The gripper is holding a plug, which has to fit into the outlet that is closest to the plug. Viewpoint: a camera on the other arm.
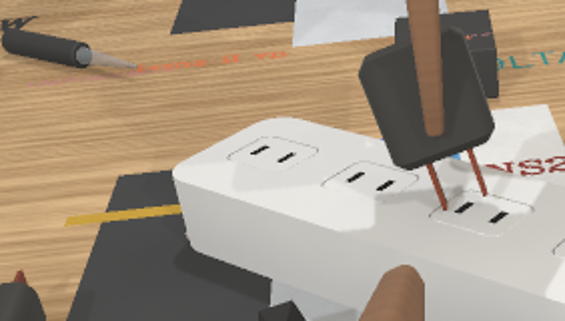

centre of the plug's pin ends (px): [465, 200]

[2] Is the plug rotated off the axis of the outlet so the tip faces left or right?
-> right

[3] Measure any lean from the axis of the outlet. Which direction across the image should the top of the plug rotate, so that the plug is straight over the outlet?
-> Right
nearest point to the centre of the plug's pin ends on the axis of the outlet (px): [480, 205]
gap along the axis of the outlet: 2 mm

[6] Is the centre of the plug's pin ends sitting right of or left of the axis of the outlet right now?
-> left

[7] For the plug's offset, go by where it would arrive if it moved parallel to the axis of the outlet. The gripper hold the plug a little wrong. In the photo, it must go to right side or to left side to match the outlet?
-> Right side
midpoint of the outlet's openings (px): [481, 212]
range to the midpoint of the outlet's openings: 32.5 cm
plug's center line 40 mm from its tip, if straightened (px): [454, 71]

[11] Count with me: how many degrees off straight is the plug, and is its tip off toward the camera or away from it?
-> 9 degrees, toward the camera.

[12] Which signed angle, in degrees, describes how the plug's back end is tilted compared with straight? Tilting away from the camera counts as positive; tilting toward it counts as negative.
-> +9°
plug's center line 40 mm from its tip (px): [418, 73]

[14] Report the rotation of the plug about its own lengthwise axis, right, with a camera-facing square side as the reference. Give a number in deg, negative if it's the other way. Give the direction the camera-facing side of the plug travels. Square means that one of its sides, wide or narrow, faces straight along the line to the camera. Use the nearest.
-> -4

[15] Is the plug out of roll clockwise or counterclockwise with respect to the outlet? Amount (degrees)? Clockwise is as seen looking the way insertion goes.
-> counterclockwise, 40°

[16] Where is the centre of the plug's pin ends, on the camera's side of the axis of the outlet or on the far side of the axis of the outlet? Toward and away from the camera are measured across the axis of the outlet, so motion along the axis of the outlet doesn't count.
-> far side

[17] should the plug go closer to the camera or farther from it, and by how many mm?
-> closer to the camera, 4 mm
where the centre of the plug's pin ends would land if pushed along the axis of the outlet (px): [466, 207]
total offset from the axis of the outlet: 6 mm
